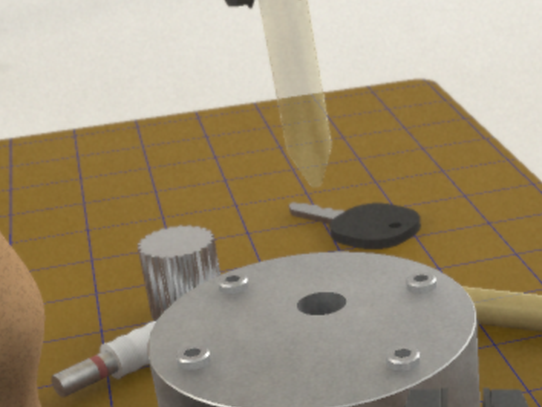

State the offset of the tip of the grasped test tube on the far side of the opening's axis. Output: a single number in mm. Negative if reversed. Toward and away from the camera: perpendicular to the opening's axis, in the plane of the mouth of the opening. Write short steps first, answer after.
Bottom at (316, 185), opening at (321, 303)
Gap along the axis ≈ 25.6 mm
Pushed straight in, it lands at (328, 293)
Its miss has a component of 9.4 px away from the camera
Scale that way ≈ 2.09 px/mm
Offset = 9.4 / 2.09 = 4.5 mm
Answer: 4.5
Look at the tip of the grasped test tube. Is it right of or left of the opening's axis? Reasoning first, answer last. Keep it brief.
Bottom at (316, 185), opening at (321, 303)
Gap along the axis ≈ 25.6 mm
Pushed straight in, it lands at (328, 293)
Its miss has a component of 7.8 px right
Scale that way ≈ 4.59 px/mm
Offset = 7.8 / 4.59 = 1.7 mm
Answer: right
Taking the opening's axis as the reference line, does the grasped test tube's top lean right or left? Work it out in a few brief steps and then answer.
Bottom at (316, 185)
30 mm back along its center line: (291, 45)
If it were straight, that would be at (299, 42)
The difference has a component of 9.0 px left
At about 5.12 px/mm, that's 9.0 / 5.12 = 1.8 mm
Its top leans asin(1.8 / 30) = 3° that way, so its bottom points right
Answer: left
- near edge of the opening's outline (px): (322, 315)
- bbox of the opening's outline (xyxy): [296, 292, 346, 315]
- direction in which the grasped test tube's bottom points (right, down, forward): [0.10, 0.84, 0.54]
